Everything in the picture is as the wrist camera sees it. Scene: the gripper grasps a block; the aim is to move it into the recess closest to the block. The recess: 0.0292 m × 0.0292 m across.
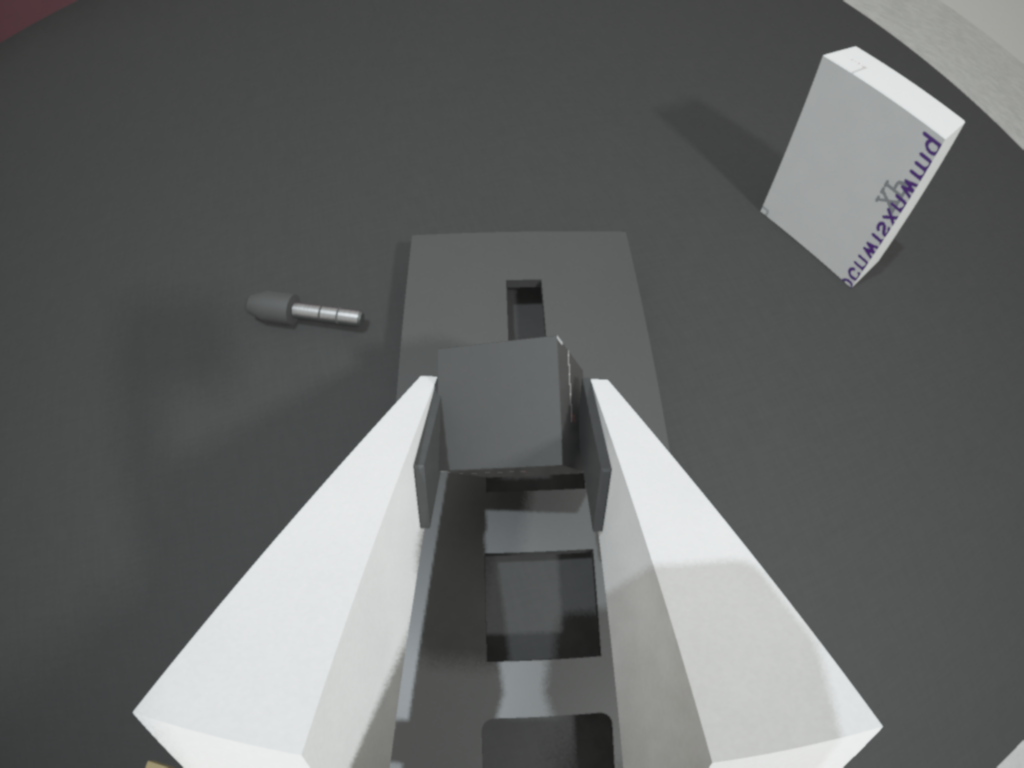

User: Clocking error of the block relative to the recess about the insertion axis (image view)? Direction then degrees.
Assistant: CW 2.9 deg
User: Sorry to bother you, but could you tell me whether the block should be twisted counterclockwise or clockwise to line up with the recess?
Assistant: Counterclockwise
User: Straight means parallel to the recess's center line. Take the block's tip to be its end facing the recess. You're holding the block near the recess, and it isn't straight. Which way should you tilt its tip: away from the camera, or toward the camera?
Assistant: toward
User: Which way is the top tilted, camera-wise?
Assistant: Toward the camera.
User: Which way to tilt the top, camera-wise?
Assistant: Away from the camera.
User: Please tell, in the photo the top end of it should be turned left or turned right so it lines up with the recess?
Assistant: right
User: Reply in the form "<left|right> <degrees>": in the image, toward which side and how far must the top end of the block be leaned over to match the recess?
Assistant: right 14.8
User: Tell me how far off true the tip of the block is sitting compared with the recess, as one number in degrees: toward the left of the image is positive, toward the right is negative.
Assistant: -14.8°
